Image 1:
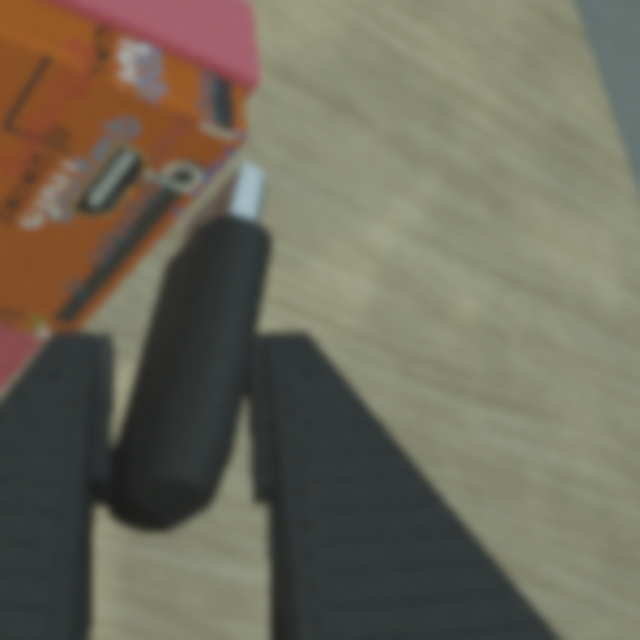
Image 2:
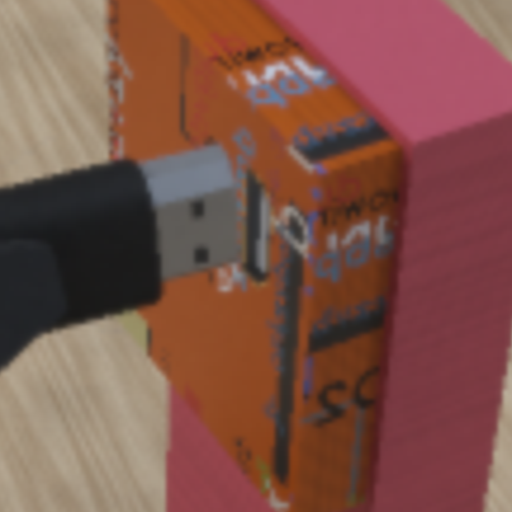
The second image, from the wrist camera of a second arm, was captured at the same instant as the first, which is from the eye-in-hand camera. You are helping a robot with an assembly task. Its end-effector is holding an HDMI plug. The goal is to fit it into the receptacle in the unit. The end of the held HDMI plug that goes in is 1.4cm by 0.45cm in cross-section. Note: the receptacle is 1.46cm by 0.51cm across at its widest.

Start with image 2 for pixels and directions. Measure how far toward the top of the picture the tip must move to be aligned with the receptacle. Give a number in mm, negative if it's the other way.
-3.2
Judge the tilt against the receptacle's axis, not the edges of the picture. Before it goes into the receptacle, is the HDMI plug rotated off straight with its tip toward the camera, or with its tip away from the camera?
It's rotated with its tip toward the camera.
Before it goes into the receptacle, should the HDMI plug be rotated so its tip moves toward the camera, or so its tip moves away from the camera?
It should be rotated so its tip moves away from the camera.
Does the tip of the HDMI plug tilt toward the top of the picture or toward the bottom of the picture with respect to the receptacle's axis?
Down
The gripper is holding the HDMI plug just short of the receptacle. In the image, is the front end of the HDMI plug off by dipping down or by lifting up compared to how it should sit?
down
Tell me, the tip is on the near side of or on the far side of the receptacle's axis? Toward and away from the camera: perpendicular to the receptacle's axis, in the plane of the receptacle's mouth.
Near side
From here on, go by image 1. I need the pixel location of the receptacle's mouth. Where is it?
(111,184)
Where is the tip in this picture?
(230,200)
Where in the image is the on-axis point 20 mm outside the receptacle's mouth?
(104,304)
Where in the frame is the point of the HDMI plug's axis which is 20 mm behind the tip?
(200,329)
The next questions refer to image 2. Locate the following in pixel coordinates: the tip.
(232,209)
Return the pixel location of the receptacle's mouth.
(257,232)
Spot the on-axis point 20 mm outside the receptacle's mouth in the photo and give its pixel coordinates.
(94,287)
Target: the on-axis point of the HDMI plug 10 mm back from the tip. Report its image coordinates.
(137,233)
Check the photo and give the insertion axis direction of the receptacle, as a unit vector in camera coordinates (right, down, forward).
[0.80, -0.32, 0.51]
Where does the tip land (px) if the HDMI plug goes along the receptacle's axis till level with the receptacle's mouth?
(311,183)
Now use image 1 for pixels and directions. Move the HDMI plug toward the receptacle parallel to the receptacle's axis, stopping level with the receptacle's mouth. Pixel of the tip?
(227,146)
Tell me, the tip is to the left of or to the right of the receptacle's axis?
Right
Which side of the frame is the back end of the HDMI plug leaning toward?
Left
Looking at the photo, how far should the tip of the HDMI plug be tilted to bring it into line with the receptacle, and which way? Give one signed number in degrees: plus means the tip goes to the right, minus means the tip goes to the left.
-12°
